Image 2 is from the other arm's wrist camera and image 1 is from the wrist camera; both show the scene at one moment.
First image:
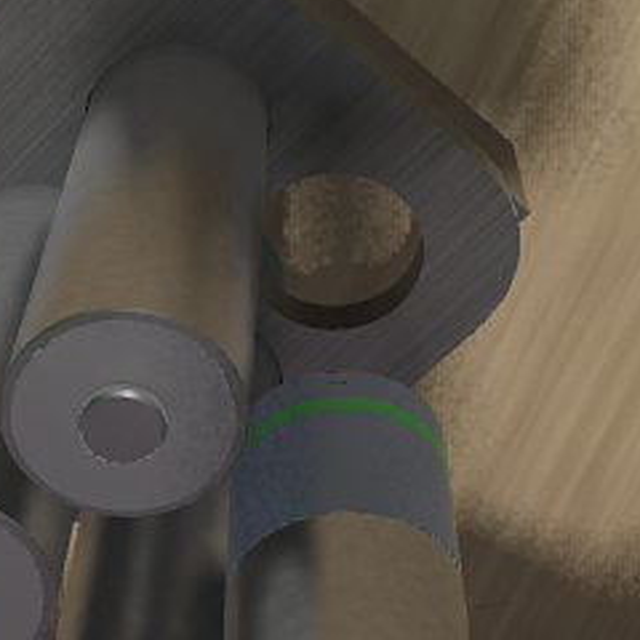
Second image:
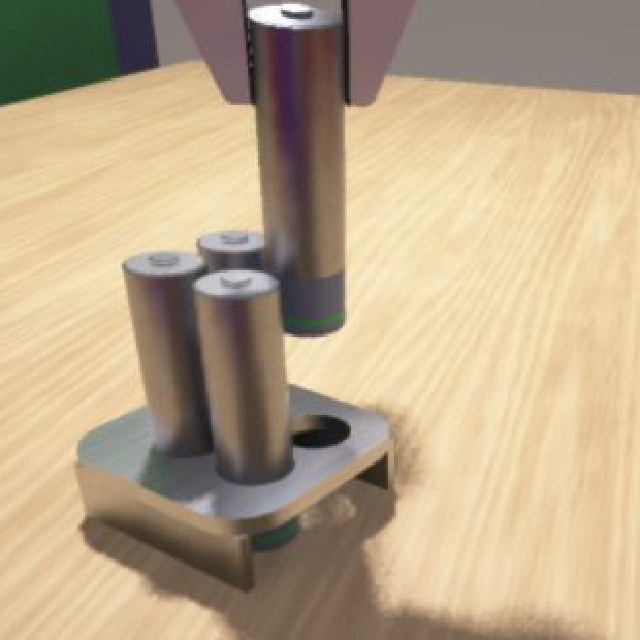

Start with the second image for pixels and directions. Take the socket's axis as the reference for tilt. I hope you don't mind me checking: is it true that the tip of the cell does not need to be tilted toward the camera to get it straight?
No
